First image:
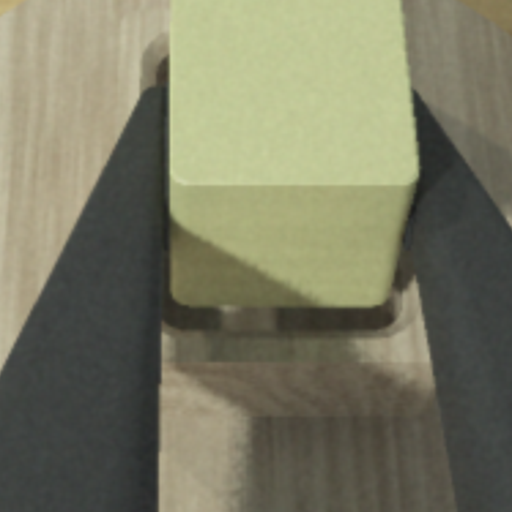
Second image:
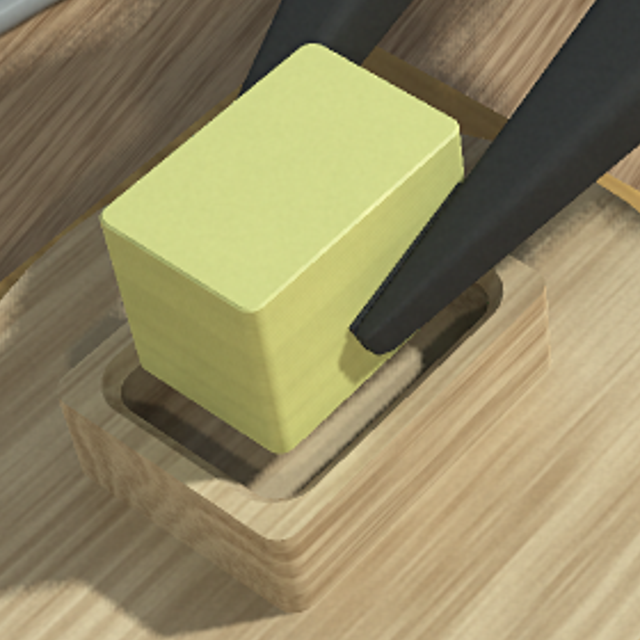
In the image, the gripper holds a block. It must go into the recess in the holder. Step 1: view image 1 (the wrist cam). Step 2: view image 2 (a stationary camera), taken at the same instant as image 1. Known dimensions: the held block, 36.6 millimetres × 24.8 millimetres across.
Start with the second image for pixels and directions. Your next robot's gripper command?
It's lined up and straight, so slide it straight in.
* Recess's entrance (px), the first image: (274, 171)
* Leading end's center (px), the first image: (275, 170)
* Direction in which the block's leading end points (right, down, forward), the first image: [0.00, 0.56, 0.83]
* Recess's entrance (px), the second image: (305, 335)
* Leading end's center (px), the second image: (310, 317)
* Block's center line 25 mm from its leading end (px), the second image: (283, 179)
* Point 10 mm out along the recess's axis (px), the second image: (295, 283)
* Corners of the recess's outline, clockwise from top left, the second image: (103, 384), (329, 186), (501, 287), (278, 501)
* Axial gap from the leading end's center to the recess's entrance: 2 mm
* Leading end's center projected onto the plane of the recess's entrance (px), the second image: (312, 328)
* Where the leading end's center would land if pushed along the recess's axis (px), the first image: (274, 180)

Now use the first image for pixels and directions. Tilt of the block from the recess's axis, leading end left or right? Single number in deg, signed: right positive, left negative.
0
